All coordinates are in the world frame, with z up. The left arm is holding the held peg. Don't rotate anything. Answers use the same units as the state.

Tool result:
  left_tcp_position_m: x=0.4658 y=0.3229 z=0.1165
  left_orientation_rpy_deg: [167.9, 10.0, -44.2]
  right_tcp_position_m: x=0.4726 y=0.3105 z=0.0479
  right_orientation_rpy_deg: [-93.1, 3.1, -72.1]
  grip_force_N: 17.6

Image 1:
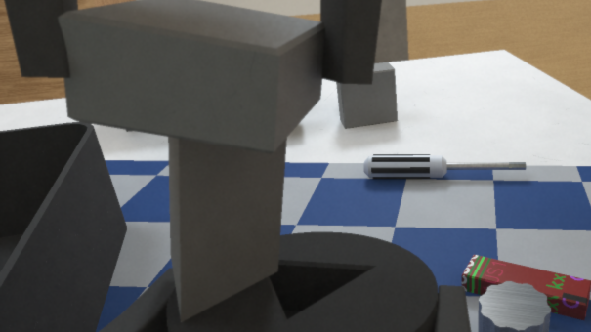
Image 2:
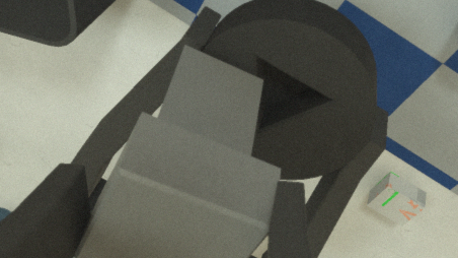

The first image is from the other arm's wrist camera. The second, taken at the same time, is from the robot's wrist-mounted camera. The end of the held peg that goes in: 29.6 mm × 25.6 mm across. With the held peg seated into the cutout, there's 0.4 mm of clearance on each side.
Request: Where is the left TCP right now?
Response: x=0.4658 y=0.3229 z=0.1165
